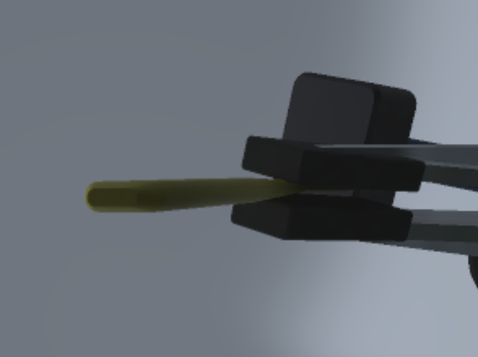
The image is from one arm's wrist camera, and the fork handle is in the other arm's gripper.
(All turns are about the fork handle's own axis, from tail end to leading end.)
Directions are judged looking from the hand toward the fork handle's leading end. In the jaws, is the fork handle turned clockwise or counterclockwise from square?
Clockwise

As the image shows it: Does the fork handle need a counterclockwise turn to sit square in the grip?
No

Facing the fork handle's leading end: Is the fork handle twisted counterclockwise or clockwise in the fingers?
Counterclockwise

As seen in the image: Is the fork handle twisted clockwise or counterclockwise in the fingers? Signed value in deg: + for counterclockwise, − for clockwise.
13
